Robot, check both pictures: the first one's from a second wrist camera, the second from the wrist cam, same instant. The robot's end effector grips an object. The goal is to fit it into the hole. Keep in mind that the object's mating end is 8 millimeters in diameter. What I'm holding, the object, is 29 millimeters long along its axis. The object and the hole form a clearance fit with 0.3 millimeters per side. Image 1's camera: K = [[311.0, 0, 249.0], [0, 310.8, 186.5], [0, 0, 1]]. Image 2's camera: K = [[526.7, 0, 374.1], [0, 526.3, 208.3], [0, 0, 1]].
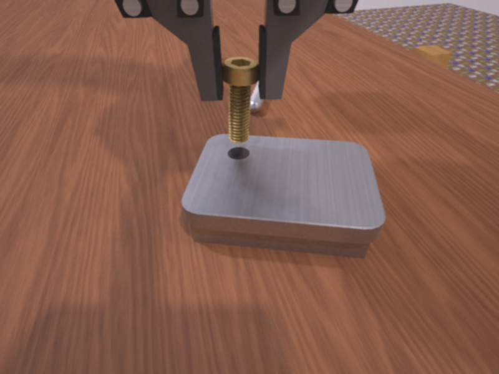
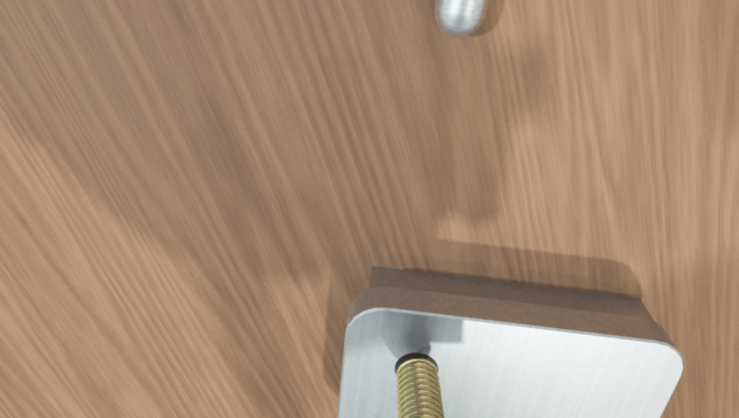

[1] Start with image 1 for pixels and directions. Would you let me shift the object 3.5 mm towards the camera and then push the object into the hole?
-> Not yet. Tilt the object's tail end 3° left, pivoting on its tip. Then make that move, and slide it straight in.
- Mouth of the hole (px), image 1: (238, 153)
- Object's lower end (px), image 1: (238, 138)
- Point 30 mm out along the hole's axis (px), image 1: (235, 77)
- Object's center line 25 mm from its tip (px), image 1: (240, 75)
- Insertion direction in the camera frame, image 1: [0.01, 0.76, 0.65]
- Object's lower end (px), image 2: (417, 373)
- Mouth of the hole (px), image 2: (416, 369)
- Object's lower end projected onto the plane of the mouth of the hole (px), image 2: (416, 355)
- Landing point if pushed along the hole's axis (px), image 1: (239, 148)
